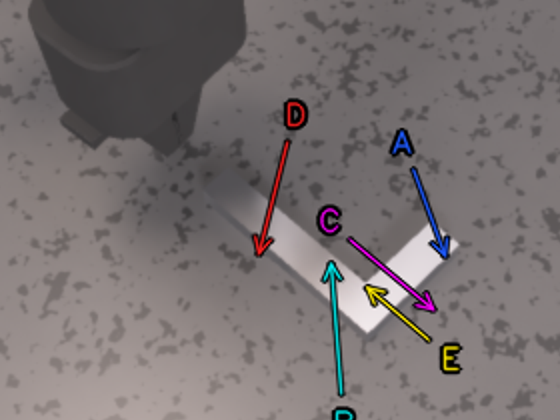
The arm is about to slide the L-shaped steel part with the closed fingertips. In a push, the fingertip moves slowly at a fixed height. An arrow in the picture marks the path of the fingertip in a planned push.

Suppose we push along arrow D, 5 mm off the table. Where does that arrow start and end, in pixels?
From (287, 141) to (259, 253)

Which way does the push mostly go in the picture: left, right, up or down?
down

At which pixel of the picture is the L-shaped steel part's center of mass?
(329, 257)

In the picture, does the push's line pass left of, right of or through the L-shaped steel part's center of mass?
Left of it

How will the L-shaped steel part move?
It slides, and turns counterclockwise by about 30° (seen from above).
